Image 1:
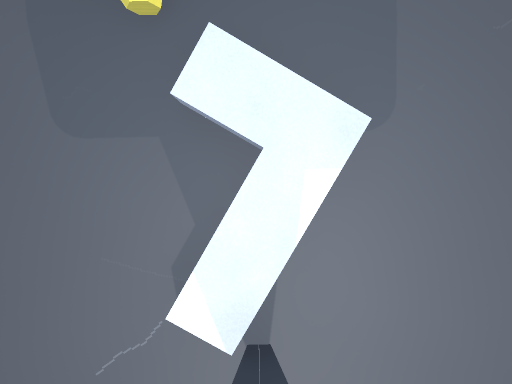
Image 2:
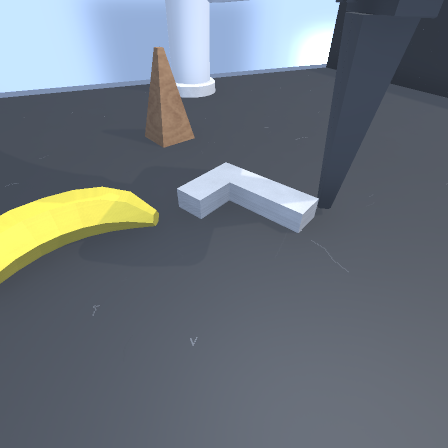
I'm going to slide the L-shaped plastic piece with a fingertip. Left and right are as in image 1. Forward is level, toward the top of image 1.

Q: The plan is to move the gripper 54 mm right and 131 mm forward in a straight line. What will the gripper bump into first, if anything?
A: The L-shaped plastic piece
